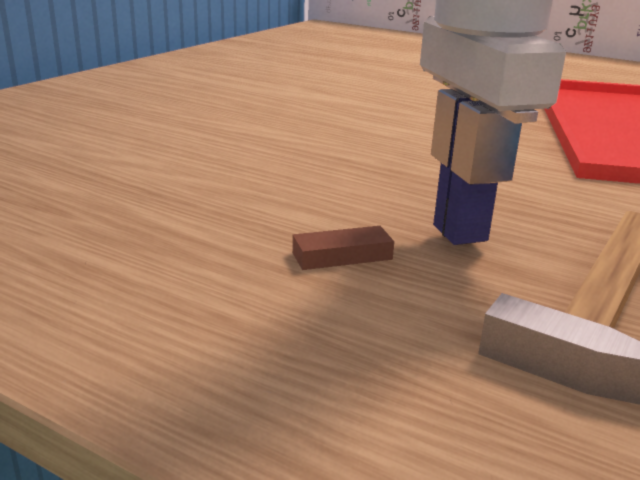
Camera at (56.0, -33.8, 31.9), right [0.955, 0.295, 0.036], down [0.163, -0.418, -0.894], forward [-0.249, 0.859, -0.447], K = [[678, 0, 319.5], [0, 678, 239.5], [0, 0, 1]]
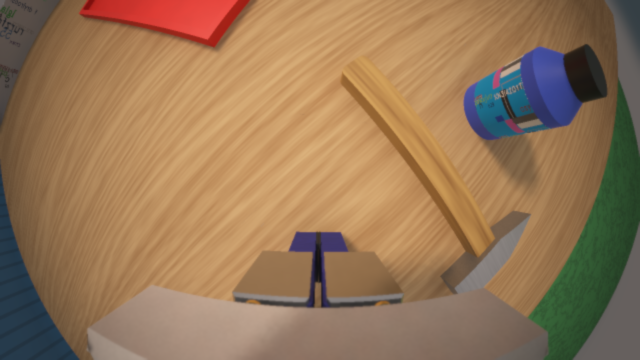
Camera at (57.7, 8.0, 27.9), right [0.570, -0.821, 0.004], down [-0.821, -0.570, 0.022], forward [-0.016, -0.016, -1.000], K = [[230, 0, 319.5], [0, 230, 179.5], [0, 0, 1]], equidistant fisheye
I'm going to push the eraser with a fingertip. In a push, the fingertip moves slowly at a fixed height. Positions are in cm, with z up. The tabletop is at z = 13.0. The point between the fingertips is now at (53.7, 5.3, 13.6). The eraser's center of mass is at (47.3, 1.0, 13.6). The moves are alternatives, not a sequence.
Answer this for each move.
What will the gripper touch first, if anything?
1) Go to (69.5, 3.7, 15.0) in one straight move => The hammer
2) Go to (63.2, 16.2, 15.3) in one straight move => Nothing
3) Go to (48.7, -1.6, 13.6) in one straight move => The eraser
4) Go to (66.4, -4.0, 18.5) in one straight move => Nothing
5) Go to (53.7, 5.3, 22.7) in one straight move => Nothing
